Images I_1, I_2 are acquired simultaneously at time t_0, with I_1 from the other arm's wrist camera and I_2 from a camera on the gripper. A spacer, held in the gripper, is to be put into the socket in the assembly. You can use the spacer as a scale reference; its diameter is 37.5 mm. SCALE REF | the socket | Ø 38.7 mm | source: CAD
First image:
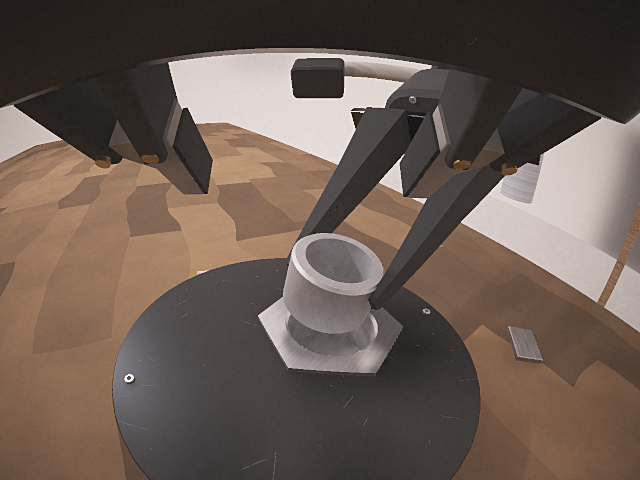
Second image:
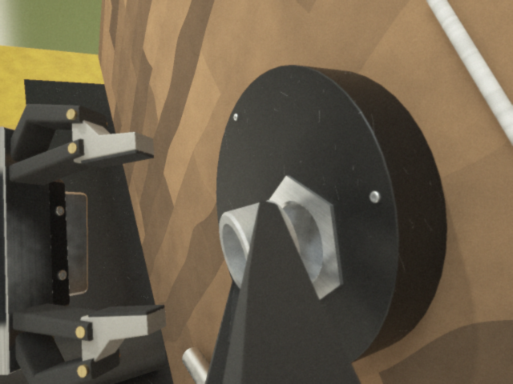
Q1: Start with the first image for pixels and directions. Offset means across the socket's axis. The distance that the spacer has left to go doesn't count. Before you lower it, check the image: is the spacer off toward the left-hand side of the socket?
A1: Yes
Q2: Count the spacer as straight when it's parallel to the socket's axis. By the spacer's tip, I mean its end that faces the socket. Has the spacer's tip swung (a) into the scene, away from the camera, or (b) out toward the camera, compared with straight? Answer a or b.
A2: a
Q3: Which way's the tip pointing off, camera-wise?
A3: Away from the camera.
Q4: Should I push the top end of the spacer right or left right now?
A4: Left
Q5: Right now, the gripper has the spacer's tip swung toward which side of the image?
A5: Left
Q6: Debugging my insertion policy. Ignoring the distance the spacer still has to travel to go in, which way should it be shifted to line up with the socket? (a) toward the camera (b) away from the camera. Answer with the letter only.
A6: a
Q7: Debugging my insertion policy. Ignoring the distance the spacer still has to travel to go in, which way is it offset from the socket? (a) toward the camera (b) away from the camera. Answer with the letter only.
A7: b
